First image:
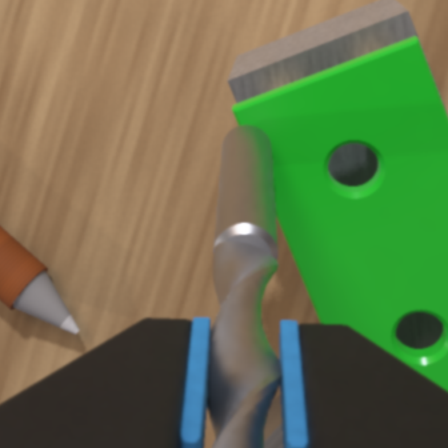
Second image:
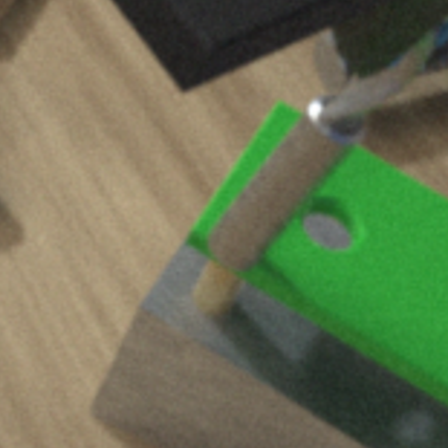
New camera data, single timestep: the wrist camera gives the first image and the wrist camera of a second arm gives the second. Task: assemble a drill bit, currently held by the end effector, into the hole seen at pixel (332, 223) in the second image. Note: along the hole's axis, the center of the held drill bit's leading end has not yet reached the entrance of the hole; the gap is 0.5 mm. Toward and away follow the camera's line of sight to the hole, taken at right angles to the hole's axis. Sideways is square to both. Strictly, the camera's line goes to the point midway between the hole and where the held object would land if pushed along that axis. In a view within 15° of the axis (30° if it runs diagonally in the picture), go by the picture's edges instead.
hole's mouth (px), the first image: (354, 169)
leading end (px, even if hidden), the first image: (246, 145)
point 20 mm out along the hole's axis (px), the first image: (367, 223)
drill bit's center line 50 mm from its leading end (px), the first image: (244, 391)
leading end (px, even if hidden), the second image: (231, 249)
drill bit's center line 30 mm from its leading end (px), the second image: (344, 111)
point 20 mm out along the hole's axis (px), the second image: (389, 122)
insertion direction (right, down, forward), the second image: [-0.16, 0.69, 0.71]
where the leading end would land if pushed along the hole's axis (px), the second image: (230, 251)
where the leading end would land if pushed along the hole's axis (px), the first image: (246, 145)

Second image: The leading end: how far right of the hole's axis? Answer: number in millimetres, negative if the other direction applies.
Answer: -9

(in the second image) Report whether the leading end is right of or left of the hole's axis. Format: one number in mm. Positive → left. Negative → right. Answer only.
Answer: 9

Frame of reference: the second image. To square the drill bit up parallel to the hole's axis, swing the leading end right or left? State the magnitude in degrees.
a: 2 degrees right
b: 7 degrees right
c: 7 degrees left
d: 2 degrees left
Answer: b

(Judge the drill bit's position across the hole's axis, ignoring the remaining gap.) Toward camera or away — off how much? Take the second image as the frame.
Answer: 12 mm toward the camera.

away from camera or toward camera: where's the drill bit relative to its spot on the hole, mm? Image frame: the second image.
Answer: toward camera, 12 mm

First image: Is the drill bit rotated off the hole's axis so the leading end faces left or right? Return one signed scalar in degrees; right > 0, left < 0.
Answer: -3

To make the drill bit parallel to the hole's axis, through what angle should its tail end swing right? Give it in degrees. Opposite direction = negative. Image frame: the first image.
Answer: -3

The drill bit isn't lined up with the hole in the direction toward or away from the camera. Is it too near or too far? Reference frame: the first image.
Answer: Too near

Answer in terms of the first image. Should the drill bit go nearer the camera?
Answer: No
